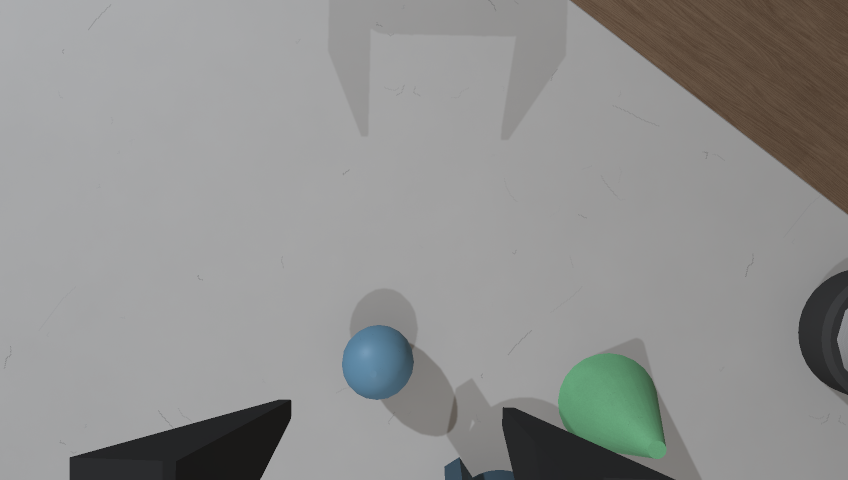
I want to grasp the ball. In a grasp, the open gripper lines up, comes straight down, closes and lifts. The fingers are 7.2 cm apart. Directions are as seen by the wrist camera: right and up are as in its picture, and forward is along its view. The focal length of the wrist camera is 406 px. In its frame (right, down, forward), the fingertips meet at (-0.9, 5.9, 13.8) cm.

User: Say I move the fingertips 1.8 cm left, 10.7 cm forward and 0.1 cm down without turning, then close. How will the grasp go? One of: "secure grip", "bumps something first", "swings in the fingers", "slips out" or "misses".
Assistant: misses

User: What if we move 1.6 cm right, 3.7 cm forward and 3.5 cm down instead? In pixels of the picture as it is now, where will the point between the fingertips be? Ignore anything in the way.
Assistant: (438, 457)

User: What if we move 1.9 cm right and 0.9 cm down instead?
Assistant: (452, 440)

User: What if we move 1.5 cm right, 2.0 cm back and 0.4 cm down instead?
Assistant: (442, 453)

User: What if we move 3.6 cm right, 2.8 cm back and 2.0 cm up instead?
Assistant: (520, 383)

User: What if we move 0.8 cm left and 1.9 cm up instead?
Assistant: (372, 355)

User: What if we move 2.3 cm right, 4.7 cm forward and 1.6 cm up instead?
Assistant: (453, 334)
